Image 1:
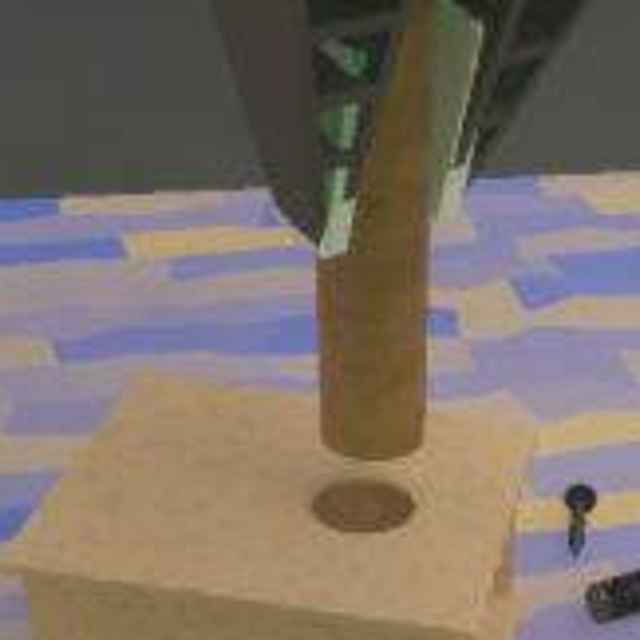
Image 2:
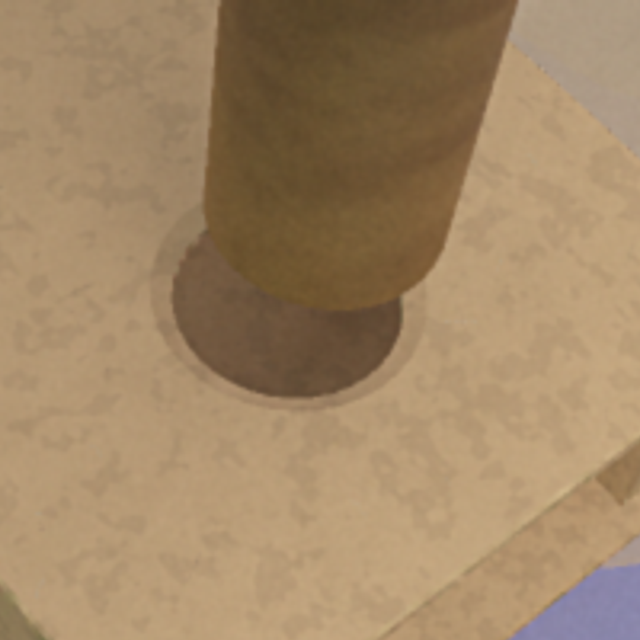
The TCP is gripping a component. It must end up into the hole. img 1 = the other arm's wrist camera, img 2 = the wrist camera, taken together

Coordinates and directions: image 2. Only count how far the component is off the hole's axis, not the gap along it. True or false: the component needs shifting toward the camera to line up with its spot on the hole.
False
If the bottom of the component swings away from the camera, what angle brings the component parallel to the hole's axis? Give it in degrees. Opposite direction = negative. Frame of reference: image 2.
0
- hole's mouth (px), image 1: (363,499)
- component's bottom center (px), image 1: (372,434)
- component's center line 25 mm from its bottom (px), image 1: (372,310)
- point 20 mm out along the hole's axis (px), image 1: (362,407)
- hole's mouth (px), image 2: (289,290)
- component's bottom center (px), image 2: (326,207)
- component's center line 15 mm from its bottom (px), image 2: (348,91)
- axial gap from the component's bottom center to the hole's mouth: 14.2 mm
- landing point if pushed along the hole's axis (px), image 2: (309,300)
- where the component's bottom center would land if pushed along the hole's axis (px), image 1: (373,498)
